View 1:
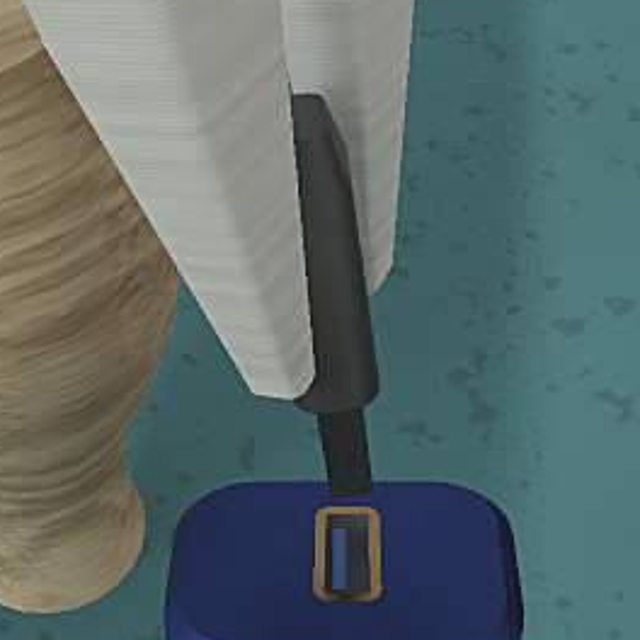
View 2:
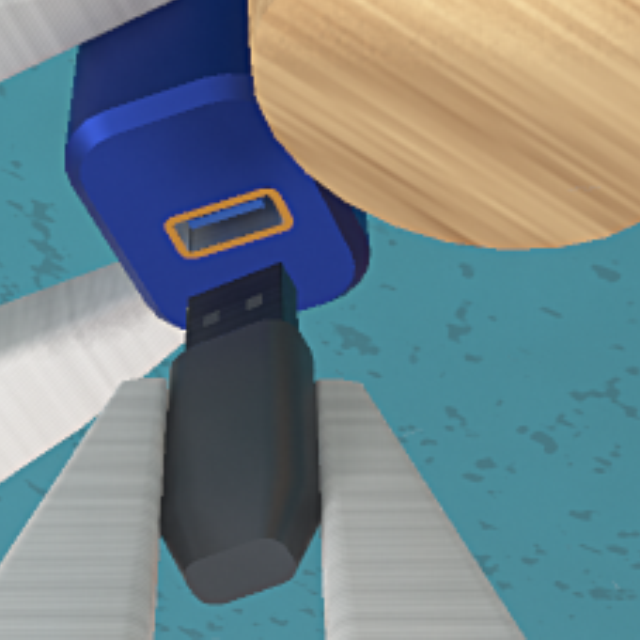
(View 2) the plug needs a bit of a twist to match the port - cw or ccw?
cw

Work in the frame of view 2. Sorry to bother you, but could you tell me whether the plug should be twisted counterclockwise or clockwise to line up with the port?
Clockwise

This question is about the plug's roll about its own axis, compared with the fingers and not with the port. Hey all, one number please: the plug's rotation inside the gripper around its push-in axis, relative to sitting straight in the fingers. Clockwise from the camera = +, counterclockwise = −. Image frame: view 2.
-26°

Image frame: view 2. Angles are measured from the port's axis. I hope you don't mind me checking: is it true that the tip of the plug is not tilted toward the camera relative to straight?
Yes

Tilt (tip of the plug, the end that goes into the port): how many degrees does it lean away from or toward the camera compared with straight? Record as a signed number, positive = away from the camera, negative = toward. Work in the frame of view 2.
8°

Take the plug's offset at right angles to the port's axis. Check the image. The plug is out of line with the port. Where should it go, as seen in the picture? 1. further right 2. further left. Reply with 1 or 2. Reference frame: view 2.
2
